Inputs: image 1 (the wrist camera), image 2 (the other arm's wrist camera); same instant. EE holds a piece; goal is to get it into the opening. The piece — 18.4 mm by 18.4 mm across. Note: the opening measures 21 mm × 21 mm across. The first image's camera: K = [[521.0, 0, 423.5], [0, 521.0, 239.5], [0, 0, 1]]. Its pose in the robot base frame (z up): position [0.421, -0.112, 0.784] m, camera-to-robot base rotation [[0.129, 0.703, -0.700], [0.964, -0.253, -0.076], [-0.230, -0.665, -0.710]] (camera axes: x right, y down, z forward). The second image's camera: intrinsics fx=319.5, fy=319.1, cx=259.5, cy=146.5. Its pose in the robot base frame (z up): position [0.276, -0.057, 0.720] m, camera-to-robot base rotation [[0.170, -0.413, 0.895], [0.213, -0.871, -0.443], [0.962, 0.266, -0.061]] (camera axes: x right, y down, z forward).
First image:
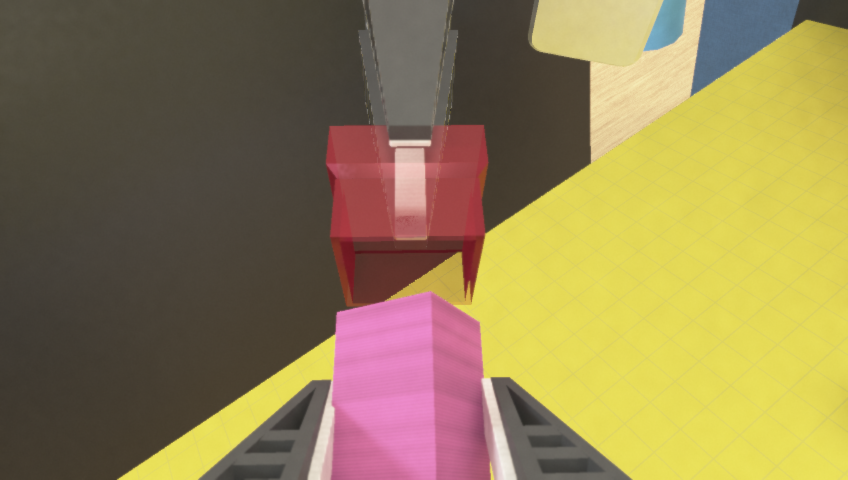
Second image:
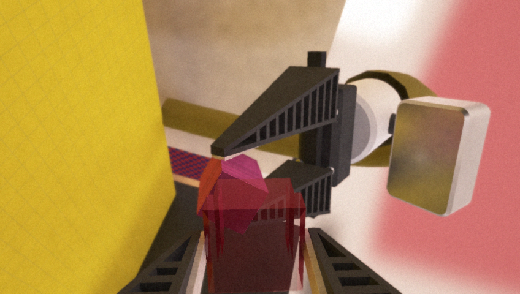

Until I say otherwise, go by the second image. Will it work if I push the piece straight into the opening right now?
Not yet. Tilt the piece's back end 6.6° right, pivoting on its tip. Twist it 31.0° clockwise, as seen from its back end. Shift the piece 7 mm right. Then slide it straight in.
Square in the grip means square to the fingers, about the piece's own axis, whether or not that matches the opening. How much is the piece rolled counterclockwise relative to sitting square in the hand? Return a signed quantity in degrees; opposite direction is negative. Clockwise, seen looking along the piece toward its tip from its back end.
31.0
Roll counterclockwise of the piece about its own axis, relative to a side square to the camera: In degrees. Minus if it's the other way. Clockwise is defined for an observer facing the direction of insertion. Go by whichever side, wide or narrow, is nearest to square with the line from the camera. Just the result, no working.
35.2
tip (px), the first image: [410, 317]
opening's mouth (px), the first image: [408, 274]
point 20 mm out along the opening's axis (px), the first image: [409, 391]
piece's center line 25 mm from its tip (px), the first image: [412, 471]
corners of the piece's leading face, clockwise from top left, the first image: [336, 312], [430, 290], [479, 321], [395, 337]
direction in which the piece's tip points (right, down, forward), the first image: [-0.02, -0.89, 0.45]
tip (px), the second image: [232, 204]
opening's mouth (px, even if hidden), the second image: [254, 210]
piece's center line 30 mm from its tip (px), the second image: [228, 170]
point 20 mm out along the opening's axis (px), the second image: [253, 184]
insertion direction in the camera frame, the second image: [0.03, 0.32, -0.95]
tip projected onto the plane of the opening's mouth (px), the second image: [232, 210]
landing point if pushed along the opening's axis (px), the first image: [410, 295]
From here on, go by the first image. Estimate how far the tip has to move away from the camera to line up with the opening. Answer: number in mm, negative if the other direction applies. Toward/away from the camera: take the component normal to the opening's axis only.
-7
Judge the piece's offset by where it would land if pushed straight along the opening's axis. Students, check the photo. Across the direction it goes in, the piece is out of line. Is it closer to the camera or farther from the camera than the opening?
Farther
